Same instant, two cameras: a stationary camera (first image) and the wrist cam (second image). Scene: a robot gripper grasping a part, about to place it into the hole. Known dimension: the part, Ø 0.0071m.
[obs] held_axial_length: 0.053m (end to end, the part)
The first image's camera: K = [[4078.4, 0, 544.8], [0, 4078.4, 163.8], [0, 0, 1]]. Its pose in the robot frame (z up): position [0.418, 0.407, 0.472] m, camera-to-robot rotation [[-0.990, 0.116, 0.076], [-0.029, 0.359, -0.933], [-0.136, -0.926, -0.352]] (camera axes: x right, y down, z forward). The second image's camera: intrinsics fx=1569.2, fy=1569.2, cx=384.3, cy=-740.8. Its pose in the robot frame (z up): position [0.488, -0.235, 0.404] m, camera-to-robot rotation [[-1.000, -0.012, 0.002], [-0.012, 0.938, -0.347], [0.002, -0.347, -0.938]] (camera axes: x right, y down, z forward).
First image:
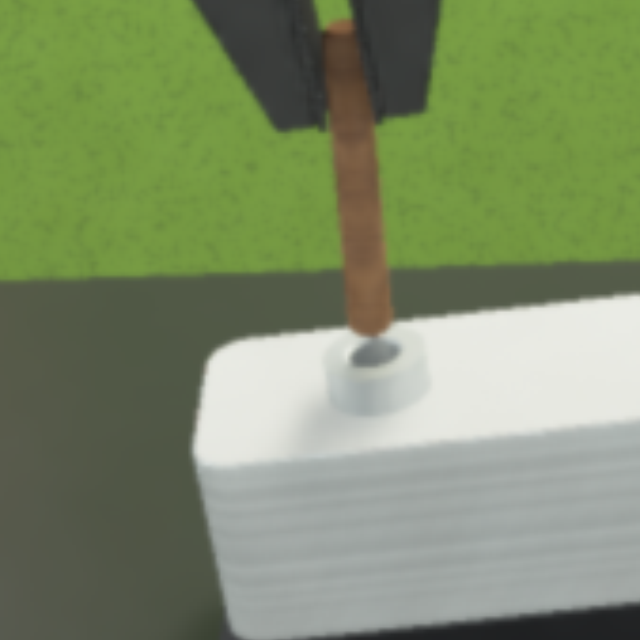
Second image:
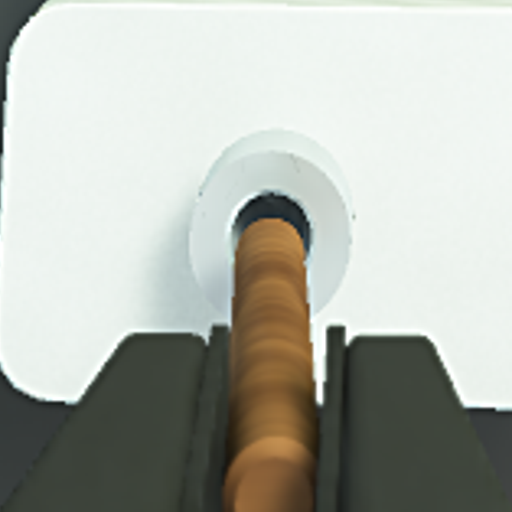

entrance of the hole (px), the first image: (373,352)
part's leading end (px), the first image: (370,330)
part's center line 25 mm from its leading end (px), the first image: (358,189)
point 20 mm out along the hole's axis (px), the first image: (353,245)
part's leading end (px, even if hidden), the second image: (269,254)
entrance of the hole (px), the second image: (270,240)
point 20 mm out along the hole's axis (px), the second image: (254,325)
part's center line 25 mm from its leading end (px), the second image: (271,348)
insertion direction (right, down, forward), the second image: [0.00, 0.22, 0.98]
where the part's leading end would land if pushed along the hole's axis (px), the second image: (272,239)
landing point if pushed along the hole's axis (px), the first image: (374,351)
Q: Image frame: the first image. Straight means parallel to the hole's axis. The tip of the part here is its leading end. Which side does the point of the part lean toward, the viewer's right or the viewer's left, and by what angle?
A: The viewer's left, 5°
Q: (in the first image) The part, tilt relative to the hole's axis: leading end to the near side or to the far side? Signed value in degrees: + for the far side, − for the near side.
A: -3
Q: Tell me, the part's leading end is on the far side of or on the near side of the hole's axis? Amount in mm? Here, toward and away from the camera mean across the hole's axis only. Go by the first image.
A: 0.0 mm
